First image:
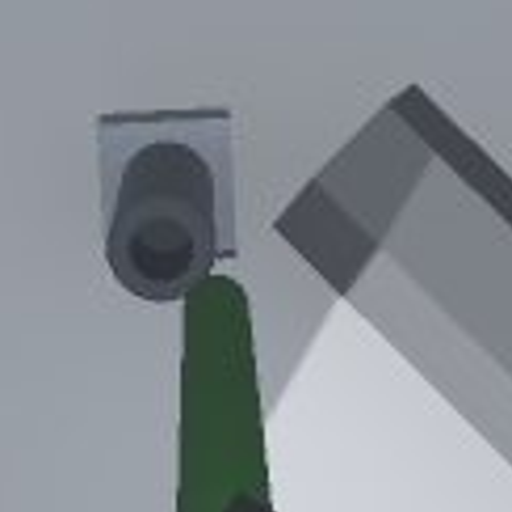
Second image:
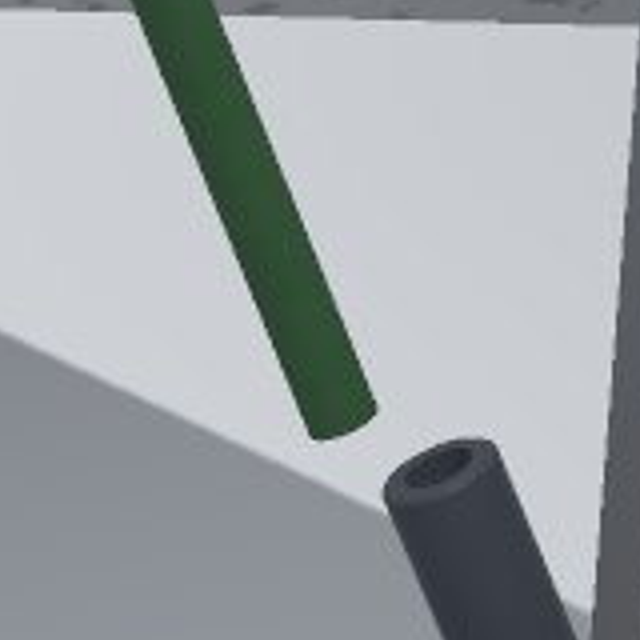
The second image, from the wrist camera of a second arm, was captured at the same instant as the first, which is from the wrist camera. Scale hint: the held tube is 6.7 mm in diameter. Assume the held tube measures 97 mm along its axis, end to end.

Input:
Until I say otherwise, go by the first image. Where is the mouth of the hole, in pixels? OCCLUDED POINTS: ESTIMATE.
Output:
[161, 249]
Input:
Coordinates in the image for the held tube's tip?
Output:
[216, 306]
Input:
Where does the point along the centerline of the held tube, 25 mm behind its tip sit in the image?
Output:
[218, 371]
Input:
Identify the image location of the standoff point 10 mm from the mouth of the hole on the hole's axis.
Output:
[159, 271]
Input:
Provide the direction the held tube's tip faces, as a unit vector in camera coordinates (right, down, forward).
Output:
[-0.01, -0.20, 0.98]
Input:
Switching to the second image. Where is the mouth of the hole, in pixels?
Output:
[438, 467]
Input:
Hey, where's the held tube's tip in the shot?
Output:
[343, 421]
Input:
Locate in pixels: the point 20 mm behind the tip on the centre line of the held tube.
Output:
[263, 224]
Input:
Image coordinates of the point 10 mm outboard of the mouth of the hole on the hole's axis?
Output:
[397, 372]
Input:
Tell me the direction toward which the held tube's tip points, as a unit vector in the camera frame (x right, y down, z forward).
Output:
[0.36, 0.92, 0.16]
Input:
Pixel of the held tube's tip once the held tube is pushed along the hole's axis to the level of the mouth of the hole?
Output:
[380, 507]
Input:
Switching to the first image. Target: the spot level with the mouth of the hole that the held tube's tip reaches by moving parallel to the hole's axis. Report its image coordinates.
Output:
[215, 286]
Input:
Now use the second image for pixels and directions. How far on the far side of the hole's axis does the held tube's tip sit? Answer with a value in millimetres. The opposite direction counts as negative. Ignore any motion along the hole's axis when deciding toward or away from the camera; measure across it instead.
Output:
-3.0
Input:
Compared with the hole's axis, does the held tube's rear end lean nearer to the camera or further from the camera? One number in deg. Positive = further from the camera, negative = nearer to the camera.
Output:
-1
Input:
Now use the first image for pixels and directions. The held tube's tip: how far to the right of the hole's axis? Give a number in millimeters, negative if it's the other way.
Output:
5.7
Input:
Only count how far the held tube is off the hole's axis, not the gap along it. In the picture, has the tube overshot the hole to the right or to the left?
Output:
It has overshot to the right.
